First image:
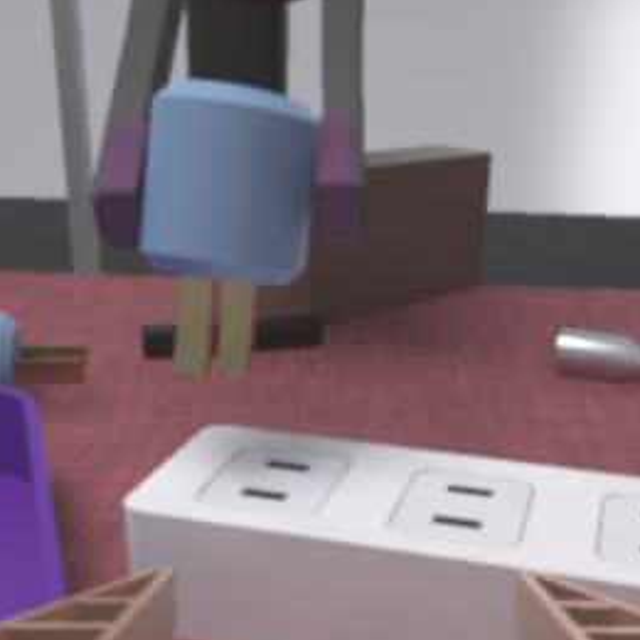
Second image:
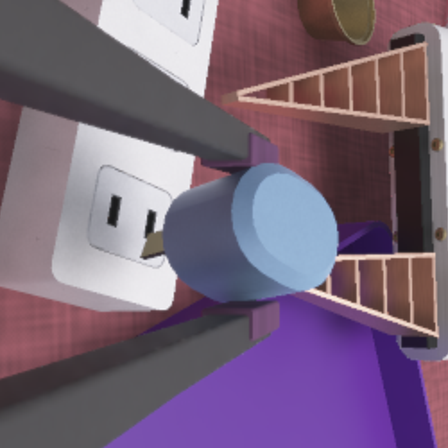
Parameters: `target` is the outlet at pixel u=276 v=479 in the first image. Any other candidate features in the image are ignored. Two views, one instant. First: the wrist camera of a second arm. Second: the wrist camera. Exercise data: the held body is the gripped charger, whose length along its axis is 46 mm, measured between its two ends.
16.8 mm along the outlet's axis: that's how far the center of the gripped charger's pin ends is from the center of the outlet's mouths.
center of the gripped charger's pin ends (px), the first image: (212, 376)
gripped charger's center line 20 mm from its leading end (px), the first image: (224, 259)
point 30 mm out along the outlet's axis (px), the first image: (275, 312)
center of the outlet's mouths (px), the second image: (132, 217)
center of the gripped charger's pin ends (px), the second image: (167, 258)
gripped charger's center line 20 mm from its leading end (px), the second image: (218, 245)
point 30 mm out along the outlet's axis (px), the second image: (222, 208)
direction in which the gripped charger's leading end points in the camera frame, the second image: [-0.74, 0.17, 0.65]
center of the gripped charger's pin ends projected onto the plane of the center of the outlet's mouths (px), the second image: (118, 262)
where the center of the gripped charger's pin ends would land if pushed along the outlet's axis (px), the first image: (215, 465)
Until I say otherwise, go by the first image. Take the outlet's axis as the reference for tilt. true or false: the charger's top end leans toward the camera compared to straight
false
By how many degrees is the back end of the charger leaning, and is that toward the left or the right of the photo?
7°, toward the right.
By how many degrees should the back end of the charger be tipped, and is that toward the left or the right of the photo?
7°, toward the left.
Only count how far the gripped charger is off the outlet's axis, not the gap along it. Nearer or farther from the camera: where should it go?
nearer
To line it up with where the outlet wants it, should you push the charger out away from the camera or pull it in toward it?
Pull in
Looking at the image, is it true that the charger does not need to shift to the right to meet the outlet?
No
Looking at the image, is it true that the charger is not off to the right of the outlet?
Yes
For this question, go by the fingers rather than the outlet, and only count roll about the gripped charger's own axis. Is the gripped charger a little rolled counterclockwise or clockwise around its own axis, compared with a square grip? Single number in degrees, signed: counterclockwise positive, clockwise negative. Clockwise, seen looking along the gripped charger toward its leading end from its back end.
-27
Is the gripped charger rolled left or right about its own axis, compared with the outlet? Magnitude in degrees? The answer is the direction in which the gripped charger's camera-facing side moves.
13 deg left
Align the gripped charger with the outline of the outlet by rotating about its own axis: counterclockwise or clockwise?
counterclockwise
